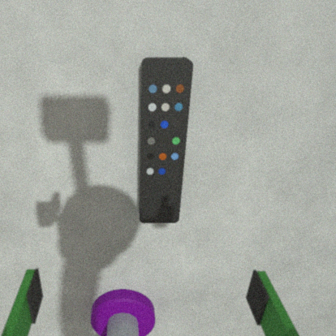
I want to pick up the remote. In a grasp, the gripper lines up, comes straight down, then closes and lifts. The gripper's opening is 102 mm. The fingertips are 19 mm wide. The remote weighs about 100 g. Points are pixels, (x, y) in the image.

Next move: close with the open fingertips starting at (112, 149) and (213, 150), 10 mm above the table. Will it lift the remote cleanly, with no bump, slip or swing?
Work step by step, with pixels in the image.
Way in: clear.
The fingers overlap it by 8 mm from their tips.
Width at the pads: 43 mm
Once gripped, the pads press on it head-on.
Weight: about 100 g
Center of mass: (162, 149), 1 mm horizontally from the middle of where it's gripped
The pads can hold that.
Answer: Yes.
